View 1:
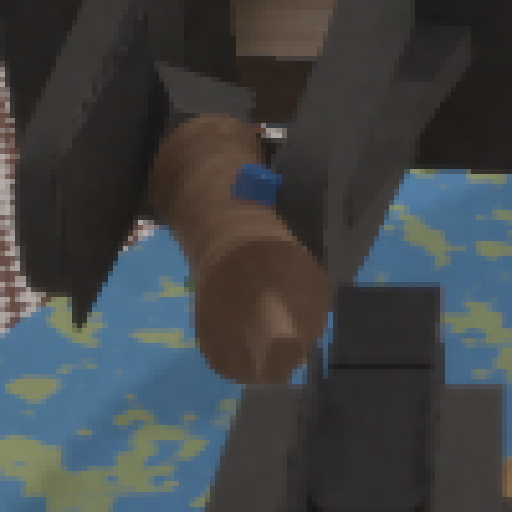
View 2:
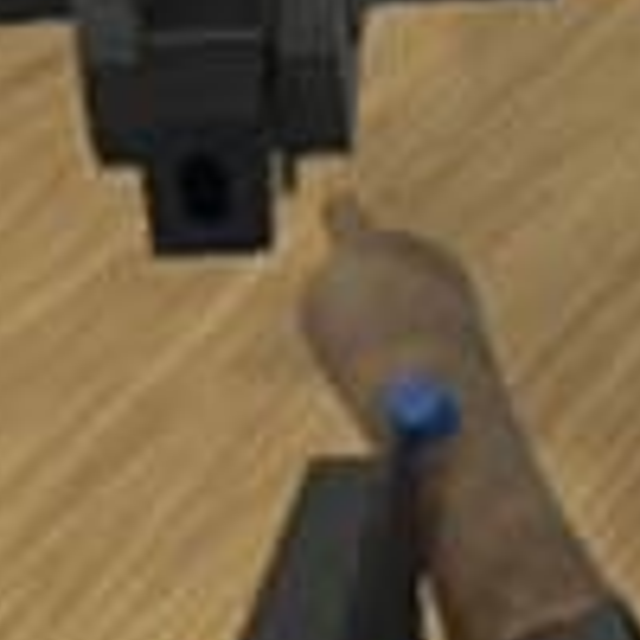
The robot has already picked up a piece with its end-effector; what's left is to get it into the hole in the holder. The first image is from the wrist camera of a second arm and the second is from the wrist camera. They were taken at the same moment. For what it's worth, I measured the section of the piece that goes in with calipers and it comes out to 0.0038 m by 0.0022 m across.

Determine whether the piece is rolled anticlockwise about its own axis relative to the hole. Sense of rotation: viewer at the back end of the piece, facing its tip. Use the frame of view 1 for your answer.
yes
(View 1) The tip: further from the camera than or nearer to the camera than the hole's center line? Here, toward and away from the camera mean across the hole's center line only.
further
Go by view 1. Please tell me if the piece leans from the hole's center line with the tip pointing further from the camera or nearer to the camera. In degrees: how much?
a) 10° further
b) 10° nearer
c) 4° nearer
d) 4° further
b
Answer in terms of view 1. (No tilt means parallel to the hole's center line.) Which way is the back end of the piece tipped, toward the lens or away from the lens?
Away from the lens
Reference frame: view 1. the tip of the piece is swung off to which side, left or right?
right
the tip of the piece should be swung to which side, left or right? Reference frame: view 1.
left
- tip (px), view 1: [281, 361]
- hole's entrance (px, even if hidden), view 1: [392, 340]
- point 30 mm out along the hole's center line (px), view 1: [412, 139]
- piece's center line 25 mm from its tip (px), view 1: [229, 232]
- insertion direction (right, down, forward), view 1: [0.00, 0.56, -0.83]
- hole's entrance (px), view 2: [204, 190]
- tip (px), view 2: [345, 218]
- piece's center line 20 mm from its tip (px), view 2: [453, 454]
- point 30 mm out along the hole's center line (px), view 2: [175, 521]
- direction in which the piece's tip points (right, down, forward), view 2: [-0.35, -0.64, 0.69]
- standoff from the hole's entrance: 0.6 mm
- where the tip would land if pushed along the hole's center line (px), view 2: [345, 212]
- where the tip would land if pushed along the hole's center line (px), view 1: [280, 365]
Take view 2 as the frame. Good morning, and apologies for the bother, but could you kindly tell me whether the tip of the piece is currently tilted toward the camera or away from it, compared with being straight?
Toward
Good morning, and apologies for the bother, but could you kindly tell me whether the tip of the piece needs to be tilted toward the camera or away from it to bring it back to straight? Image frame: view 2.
Away
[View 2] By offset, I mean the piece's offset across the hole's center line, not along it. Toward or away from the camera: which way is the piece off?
Away from the camera
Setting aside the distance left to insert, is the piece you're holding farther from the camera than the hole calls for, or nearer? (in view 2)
Farther
